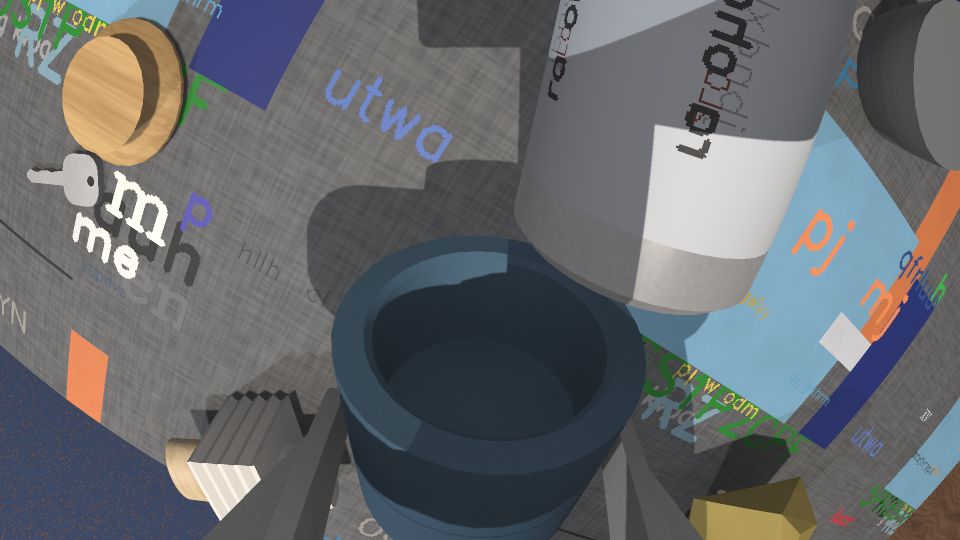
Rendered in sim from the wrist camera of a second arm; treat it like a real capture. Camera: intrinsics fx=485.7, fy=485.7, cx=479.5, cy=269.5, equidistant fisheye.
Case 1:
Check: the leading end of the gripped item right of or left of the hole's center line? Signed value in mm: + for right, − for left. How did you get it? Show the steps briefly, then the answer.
Leading end at (631, 249), hole at (492, 329)
Gap along the axis ≈ 20.7 mm
Pushed straight in, it lands at (593, 351)
Its miss has a component of 103.2 px right
Scale that way ≈ 6.2 px/mm
Offset = 103.2 / 6.2 = 16.6 mm
=> 16.6
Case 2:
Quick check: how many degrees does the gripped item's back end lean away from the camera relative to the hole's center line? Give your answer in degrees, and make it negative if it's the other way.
9
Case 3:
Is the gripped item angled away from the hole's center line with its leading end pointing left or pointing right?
Left
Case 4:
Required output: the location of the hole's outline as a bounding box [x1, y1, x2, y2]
[371, 255, 609, 433]
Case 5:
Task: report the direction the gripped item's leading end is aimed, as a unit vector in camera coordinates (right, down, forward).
[-0.18, 0.84, 0.51]
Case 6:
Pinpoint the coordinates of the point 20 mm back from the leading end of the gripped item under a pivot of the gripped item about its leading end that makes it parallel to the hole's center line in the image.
(674, 110)
